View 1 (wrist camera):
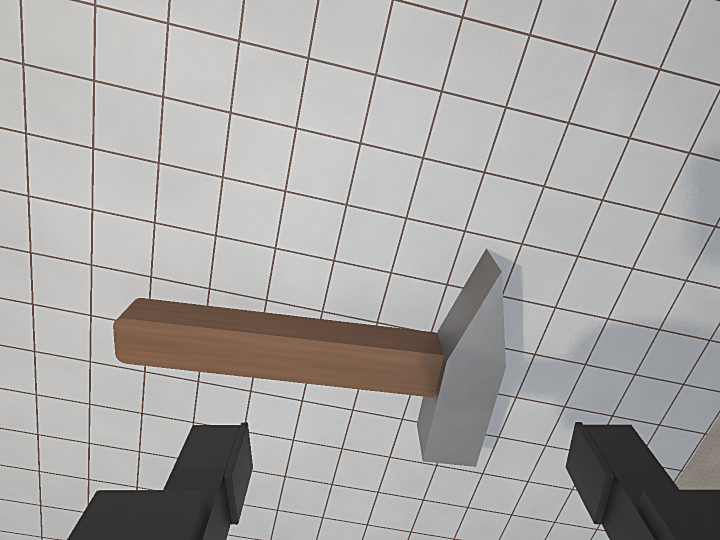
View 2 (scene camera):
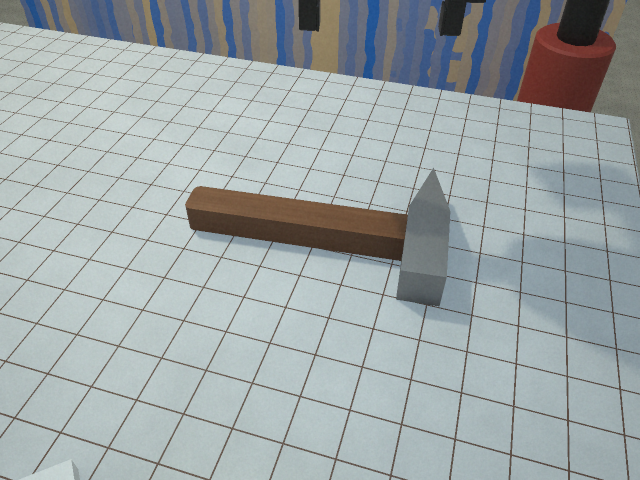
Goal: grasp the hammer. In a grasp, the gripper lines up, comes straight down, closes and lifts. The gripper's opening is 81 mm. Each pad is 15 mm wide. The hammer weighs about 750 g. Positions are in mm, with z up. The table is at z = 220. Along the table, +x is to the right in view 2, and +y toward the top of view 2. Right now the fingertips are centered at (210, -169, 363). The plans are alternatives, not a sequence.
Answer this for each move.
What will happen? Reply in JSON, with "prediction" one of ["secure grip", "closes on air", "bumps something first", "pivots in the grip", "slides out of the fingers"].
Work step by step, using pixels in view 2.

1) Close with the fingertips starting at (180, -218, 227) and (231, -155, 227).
Open fingertips: (331, 225) and (388, 176)
Their height above the table: 7 mm
Way in: a finger hits the hammer at (336, 213).
Answer: {"prediction": "bumps something first"}

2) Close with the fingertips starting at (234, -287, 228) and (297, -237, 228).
Open fingertips: (409, 291) and (485, 241)
Their height above the table: 8 mm
Way in: a finger hits the hammer at (415, 271).
Answer: {"prediction": "bumps something first"}

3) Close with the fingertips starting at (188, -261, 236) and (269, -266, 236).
Open fingertips: (343, 255) and (456, 261)
Their height above the table: 16 mm
Way in: clear.
The fingers overlap it by 14 mm from their tips.
Width at the pads: 35 mm
Once gripped, the pads press on it about 15° from head-on.
Weight: about 750 g
Center of mass: (413, 239), 23 mm horizontally from the middle of where it's gripped
That's more twist than the pads can resist.
Answer: {"prediction": "pivots in the grip"}

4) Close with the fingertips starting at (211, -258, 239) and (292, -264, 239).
Open fingertips: (375, 250) and (489, 256)
Their height above the table: 19 mm
Way in: clear.
The fingers overlap it by 11 mm from their tips.
Width at the pads: 30 mm
Once gripped, the pads press on it head-on.
Weight: about 750 g
Center of mass: (413, 239), 19 mm horizontally from the middle of where it's gripped
The pads can hold that.
Answer: {"prediction": "secure grip"}

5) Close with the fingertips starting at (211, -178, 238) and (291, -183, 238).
Open fingertips: (368, 182) and (466, 186)
Their height above the table: 18 mm
Way in: clear.
The fingers overlap it by 13 mm from their tips.
Width at the pads: 8 mm
Once gripped, the pads press on it about 15° from head-on.
Weight: about 750 g
Center of mass: (413, 239), 64 mm horizontally from the middle of where it's gripped
That's more twist than the pads can resist.
Answer: {"prediction": "pivots in the grip"}

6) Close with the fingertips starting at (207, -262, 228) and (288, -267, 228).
Open fingertips: (369, 264) and (481, 270)
Their height above the table: 8 mm
Way in: clear.
The fingers overlap it by 23 mm from their tips.
Width at the pads: 31 mm
Once gripped, the pads press on it about 5° from head-on.
Weight: about 750 g
Center of mass: (413, 239), 22 mm horizontally from the middle of where it's gripped
The pads can hold that.
Answer: {"prediction": "secure grip"}
